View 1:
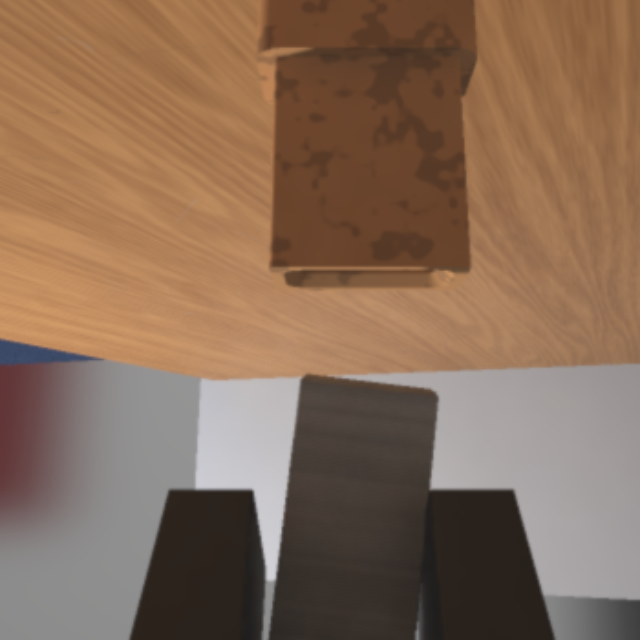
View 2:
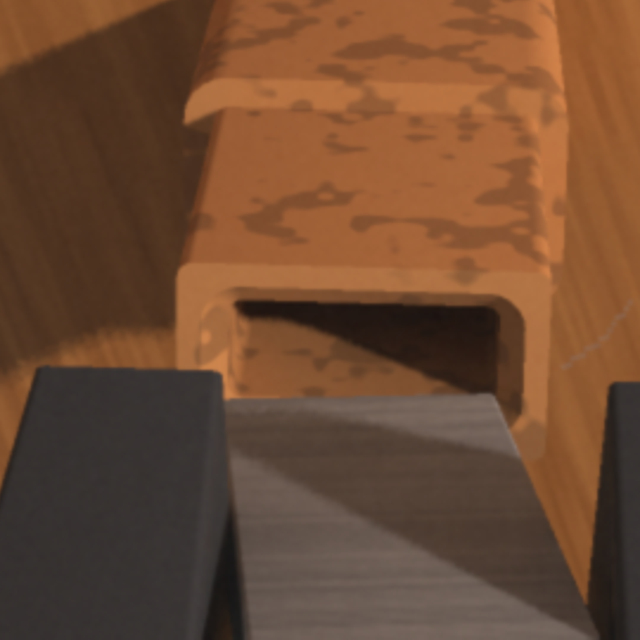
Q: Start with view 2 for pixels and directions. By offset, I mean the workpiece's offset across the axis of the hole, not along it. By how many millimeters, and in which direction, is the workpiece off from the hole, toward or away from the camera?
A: 1.0 mm toward the camera

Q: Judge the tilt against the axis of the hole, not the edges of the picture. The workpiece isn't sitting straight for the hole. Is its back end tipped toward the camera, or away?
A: Toward

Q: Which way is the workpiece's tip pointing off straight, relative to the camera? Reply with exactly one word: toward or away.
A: away

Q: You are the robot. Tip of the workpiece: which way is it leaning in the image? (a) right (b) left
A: b

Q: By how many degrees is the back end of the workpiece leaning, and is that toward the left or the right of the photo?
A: 6°, toward the right.

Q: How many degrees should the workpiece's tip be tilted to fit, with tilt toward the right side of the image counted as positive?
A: 6°
